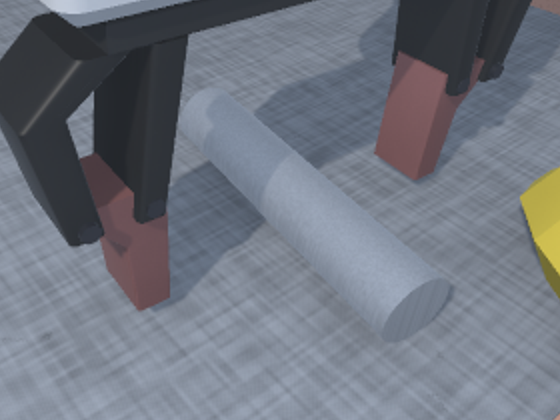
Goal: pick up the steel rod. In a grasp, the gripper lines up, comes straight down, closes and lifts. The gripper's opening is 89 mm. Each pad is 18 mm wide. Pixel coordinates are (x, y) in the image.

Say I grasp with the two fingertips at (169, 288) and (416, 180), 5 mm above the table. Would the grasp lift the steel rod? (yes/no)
yes
